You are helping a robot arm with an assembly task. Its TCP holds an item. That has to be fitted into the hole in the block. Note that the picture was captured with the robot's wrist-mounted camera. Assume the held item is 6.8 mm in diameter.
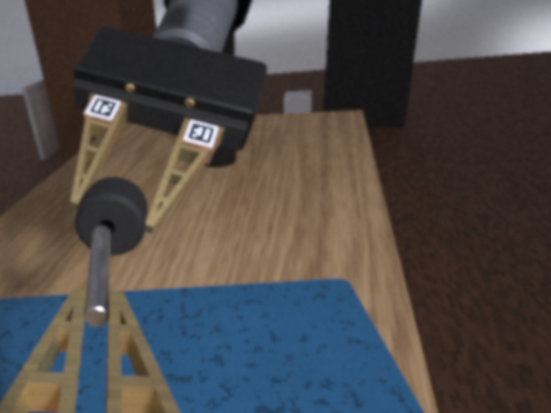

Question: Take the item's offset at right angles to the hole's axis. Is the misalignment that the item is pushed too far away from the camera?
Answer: No
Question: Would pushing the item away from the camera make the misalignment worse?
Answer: No
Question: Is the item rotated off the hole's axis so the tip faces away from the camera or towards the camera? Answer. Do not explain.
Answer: away
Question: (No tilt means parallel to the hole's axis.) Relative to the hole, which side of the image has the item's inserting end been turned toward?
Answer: Left
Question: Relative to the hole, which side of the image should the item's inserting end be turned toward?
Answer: Right
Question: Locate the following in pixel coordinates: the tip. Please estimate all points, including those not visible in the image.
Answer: (101, 233)
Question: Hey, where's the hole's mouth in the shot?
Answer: (106, 227)
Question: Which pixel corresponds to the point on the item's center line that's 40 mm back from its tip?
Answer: (97, 298)
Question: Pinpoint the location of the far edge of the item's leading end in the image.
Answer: (99, 241)
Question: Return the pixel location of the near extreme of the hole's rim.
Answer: (108, 219)
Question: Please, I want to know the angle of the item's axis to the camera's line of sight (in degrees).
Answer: 28°
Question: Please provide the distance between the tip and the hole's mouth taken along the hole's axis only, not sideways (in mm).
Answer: 28.1 mm
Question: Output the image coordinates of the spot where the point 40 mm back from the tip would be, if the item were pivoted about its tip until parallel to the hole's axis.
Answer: (80, 301)
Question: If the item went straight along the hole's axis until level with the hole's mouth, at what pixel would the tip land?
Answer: (111, 201)
